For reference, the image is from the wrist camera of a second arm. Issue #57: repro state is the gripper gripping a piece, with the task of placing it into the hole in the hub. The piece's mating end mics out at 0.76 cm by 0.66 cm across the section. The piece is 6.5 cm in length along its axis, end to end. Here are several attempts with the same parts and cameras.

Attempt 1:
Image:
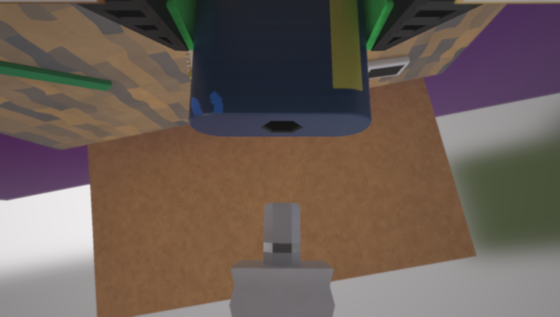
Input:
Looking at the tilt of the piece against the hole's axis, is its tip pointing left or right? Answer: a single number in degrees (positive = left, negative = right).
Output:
0

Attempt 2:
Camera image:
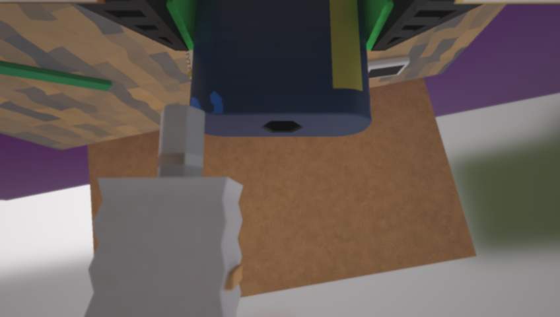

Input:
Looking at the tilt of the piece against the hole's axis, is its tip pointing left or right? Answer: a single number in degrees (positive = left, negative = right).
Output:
1

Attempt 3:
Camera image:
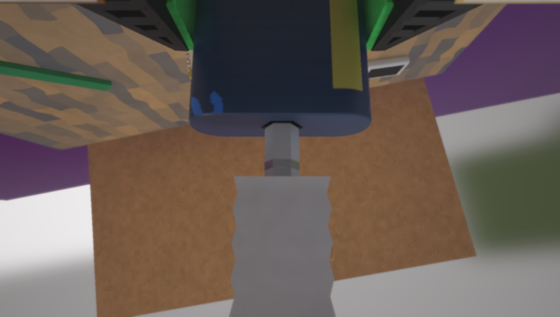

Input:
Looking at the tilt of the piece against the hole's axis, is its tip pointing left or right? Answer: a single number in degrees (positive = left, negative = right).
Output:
0

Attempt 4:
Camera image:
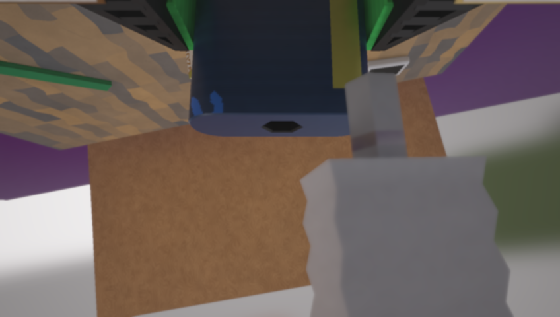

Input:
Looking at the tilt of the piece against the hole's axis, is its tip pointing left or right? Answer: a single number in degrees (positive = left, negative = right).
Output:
3

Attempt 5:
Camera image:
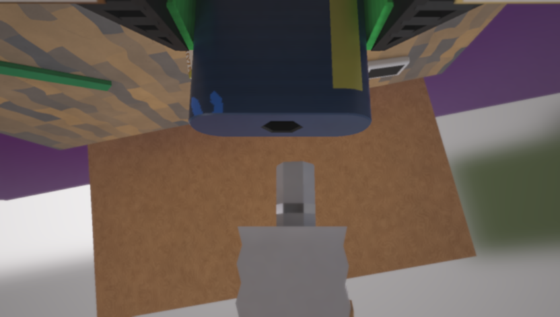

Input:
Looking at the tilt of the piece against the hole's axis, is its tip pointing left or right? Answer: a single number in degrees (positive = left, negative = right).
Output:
0

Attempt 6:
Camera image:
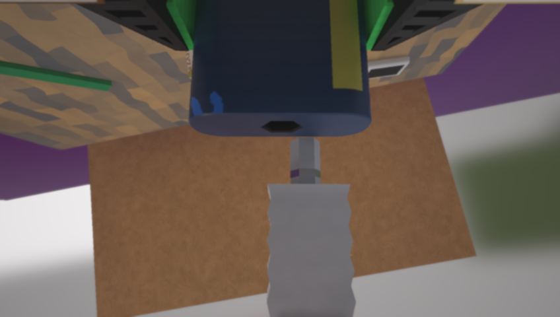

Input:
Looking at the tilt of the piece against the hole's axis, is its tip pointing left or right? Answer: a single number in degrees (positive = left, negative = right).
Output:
0
